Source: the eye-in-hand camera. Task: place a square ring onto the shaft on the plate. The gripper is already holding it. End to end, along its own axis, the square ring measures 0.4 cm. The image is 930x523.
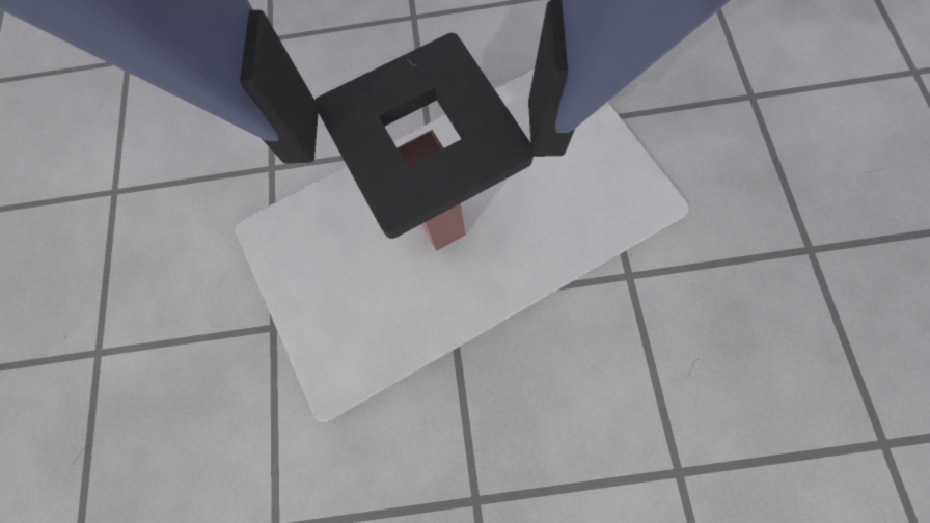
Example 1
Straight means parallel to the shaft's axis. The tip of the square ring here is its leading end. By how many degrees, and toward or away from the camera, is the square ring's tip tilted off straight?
2 degrees, away from the camera.

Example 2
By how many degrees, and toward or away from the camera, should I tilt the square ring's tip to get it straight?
2 degrees, toward the camera.

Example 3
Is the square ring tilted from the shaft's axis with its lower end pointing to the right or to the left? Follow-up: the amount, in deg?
left, 1°

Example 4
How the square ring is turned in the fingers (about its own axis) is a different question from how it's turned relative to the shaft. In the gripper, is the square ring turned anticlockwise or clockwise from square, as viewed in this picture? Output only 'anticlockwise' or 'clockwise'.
anticlockwise

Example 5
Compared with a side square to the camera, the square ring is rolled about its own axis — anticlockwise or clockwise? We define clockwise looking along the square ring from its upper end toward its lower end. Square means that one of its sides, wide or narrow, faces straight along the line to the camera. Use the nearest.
anticlockwise
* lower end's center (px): (424, 137)
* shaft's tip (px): (421, 155)
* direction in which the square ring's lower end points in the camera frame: [0.02, 0.26, 0.97]
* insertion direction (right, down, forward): [0.05, 0.28, 0.96]
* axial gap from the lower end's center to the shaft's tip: 6.0 mm
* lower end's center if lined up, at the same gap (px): (417, 141)
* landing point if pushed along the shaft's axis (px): (428, 152)
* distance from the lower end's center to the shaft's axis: 1.7 mm
